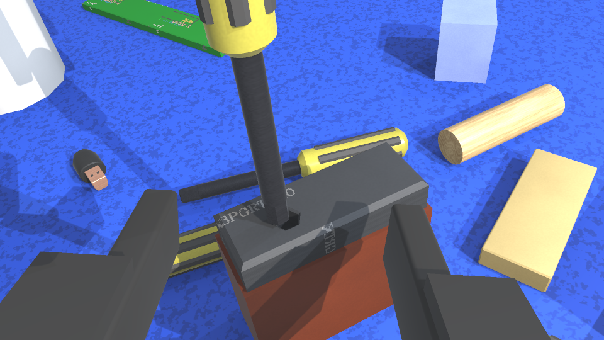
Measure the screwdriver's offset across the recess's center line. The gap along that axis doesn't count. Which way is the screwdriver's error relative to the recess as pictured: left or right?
Left
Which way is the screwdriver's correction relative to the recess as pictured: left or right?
Right
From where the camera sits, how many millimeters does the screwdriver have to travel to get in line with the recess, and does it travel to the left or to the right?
2.6 mm, to the right
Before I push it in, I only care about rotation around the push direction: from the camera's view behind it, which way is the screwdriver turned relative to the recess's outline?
Counterclockwise
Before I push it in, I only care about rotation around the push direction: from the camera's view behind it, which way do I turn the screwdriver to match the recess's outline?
Clockwise
